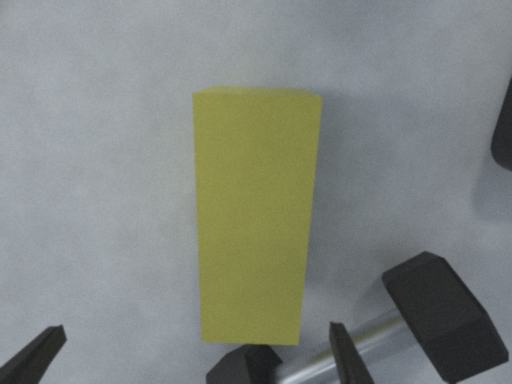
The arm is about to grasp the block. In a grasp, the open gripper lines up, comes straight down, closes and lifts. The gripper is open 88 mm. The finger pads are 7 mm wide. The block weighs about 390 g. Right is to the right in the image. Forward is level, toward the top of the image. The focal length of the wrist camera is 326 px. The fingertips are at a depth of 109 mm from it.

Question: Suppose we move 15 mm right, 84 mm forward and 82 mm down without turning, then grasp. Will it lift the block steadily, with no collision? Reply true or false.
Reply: false

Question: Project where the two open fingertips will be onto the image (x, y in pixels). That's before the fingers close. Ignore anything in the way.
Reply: (155, 66) and (340, 60)
